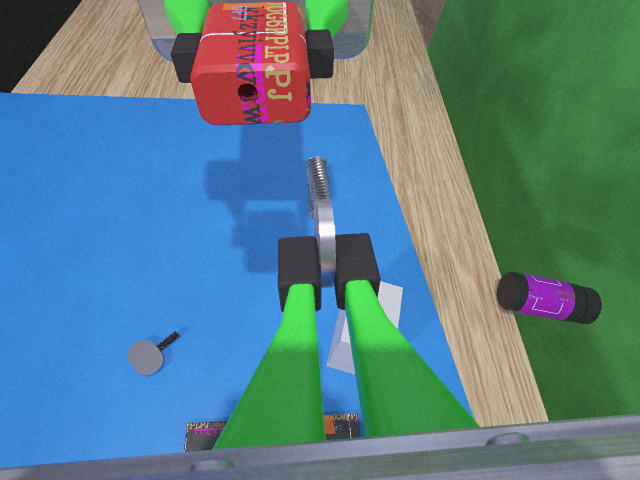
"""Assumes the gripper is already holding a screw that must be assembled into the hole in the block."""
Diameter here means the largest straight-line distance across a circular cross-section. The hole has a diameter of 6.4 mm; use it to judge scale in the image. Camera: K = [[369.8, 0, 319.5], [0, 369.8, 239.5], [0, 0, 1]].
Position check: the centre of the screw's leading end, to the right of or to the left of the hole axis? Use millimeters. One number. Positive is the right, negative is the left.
19.9

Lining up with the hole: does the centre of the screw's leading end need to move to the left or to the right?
Left

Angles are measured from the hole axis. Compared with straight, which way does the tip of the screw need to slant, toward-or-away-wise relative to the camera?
Away from the camera

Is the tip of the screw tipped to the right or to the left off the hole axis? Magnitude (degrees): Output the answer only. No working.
Left, 1°

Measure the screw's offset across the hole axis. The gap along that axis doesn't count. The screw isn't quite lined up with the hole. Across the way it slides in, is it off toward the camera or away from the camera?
away

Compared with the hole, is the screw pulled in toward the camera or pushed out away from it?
Pushed out

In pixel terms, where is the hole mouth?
(247, 92)

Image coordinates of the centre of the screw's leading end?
(316, 162)

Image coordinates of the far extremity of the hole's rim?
(248, 102)

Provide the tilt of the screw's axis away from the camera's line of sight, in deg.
52°

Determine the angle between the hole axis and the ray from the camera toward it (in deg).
30°

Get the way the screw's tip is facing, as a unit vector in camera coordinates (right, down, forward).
[-0.08, -0.90, 0.43]

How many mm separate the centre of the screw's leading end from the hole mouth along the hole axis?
28.2 mm

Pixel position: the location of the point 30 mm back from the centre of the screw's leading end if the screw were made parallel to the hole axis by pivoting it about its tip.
(325, 246)

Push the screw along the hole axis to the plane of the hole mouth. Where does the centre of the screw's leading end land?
(310, 106)
